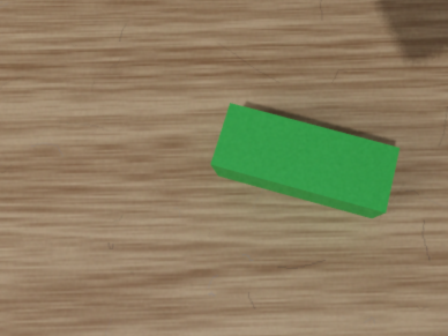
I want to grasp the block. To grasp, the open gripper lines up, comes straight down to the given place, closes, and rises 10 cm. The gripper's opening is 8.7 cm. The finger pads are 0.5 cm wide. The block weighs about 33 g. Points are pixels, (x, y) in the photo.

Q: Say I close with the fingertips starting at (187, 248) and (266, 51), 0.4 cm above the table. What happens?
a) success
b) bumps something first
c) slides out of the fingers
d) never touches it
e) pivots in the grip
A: a
